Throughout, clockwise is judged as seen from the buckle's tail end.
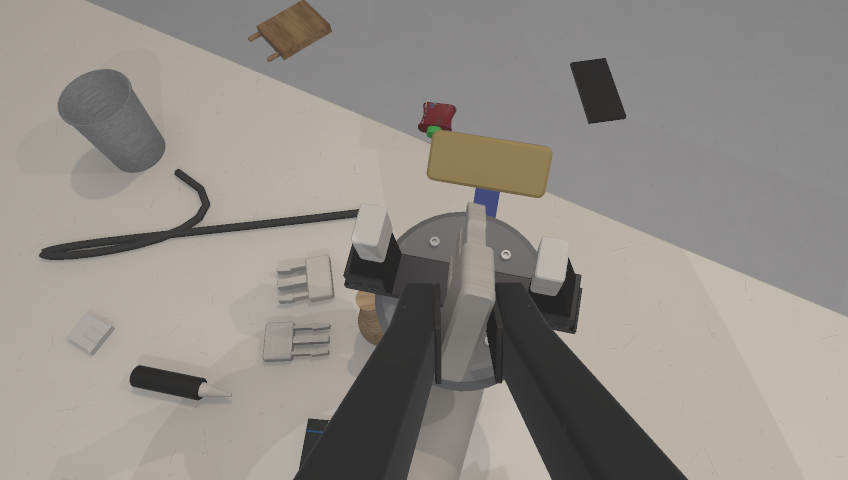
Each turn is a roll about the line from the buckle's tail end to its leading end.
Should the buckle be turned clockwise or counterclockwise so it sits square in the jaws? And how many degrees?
counterclockwise, 14°
